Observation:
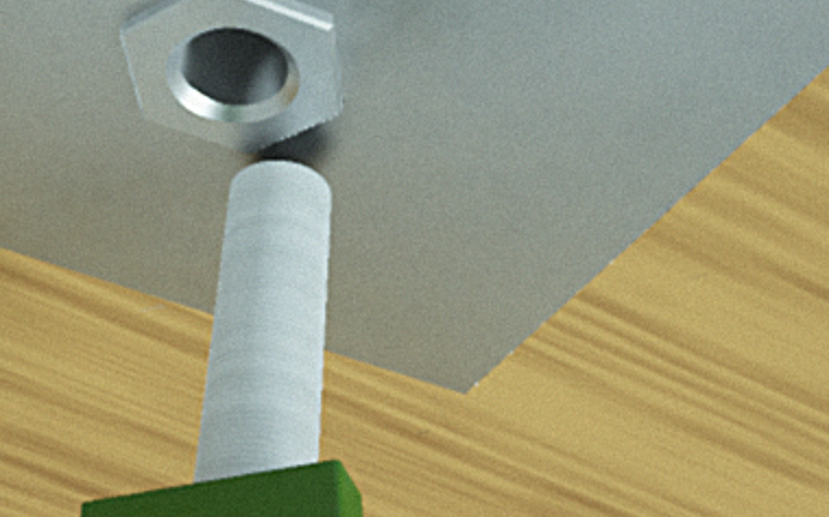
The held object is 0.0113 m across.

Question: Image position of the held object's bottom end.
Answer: (280, 194)

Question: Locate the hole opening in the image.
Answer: (232, 76)

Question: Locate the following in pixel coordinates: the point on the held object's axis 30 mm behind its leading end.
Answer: (258, 442)

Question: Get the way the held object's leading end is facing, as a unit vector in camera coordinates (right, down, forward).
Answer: [0.11, -0.69, 0.72]

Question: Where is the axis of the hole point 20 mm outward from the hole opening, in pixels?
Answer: (211, 229)

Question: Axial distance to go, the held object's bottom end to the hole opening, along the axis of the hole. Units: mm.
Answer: 2 mm

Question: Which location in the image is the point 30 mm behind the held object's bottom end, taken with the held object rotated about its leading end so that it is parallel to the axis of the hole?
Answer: (258, 441)

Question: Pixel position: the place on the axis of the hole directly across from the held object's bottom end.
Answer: (230, 89)

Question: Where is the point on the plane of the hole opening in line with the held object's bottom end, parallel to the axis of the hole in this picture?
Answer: (281, 181)

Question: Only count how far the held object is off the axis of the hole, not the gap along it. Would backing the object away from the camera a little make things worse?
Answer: Yes
